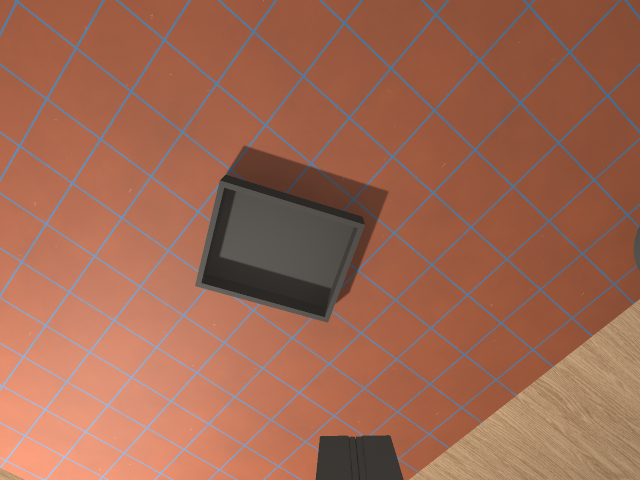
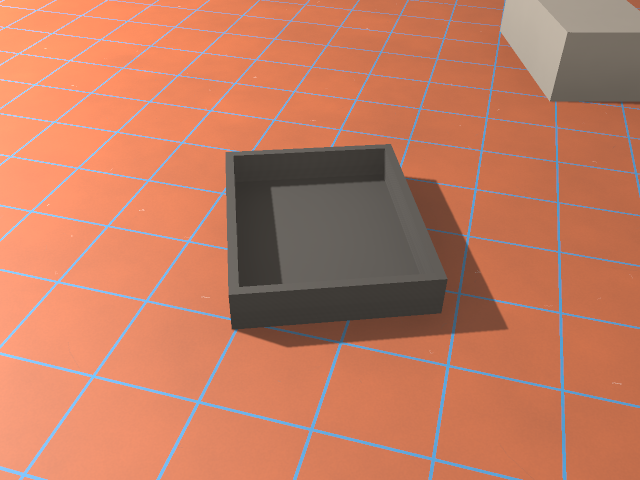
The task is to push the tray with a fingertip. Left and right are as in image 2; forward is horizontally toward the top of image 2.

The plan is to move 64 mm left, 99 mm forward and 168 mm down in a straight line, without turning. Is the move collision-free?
Yes
